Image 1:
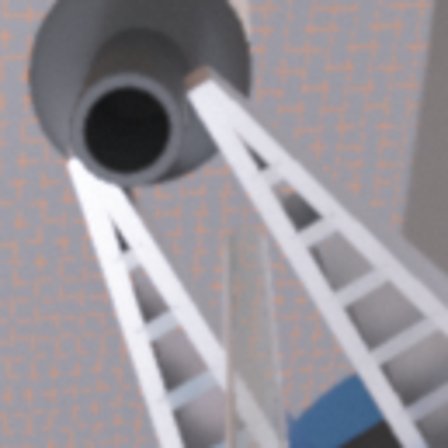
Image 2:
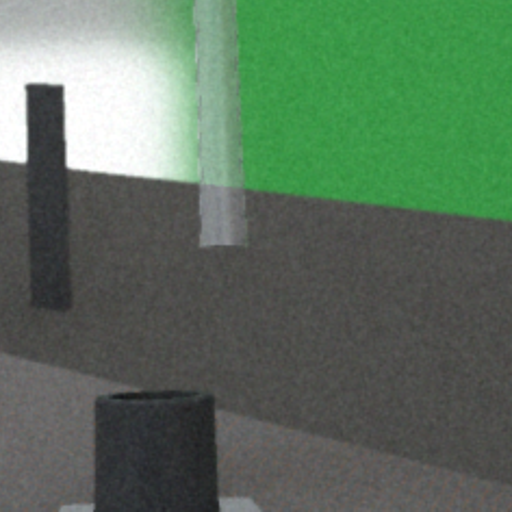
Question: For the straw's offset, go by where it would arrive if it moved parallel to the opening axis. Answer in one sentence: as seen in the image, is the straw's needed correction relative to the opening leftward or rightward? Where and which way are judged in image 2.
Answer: Its needed correction is leftward.
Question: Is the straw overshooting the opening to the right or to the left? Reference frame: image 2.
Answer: right
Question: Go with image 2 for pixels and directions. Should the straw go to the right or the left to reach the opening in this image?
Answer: The left
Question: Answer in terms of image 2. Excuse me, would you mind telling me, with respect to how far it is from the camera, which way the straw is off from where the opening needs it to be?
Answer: Too near the camera
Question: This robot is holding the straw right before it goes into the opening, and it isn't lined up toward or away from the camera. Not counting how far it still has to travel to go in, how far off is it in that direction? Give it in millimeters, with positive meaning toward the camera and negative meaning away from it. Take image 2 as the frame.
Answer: +17 mm
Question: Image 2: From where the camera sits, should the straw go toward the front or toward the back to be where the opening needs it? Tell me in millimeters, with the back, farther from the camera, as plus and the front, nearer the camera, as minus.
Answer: +17 mm
